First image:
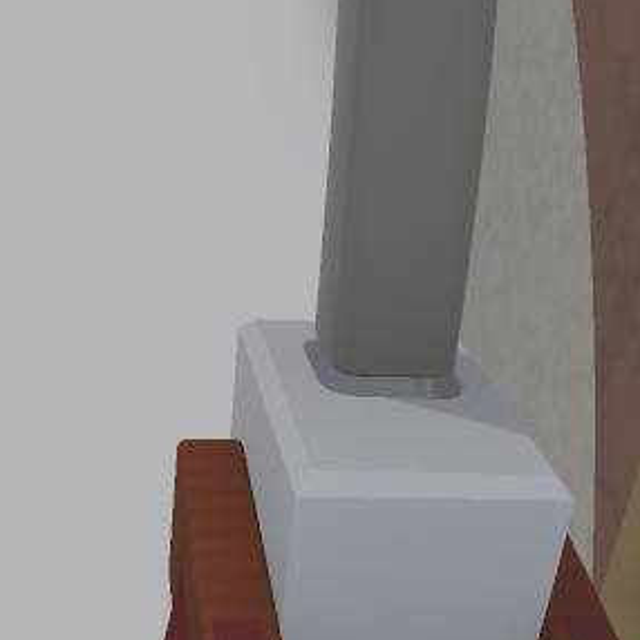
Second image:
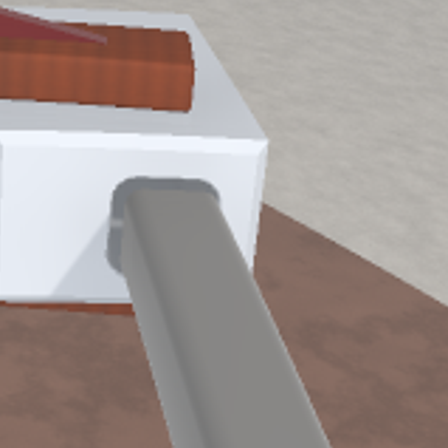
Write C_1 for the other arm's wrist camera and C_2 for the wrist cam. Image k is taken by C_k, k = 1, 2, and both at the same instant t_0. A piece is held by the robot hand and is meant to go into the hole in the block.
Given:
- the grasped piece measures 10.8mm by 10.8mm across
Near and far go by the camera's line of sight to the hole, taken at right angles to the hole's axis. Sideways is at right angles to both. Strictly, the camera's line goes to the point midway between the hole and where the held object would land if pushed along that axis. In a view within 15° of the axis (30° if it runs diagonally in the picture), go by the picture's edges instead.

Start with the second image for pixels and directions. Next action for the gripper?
It's lined up and straight, so guide it straight in.
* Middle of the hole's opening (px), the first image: (382, 365)
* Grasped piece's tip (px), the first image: (382, 353)
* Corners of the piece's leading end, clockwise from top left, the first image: (315, 329), (422, 332), (454, 378), (338, 375)
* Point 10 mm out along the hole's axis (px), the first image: (396, 255)
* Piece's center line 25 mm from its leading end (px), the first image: (411, 64)
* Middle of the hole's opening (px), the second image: (163, 228)
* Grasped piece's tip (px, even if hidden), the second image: (168, 232)
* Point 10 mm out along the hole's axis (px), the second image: (176, 264)
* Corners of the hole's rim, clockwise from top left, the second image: (114, 177), (221, 181), (210, 278), (106, 275)
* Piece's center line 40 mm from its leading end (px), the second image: (232, 404)
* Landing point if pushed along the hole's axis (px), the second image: (167, 229)
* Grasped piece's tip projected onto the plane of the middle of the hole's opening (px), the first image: (381, 363)
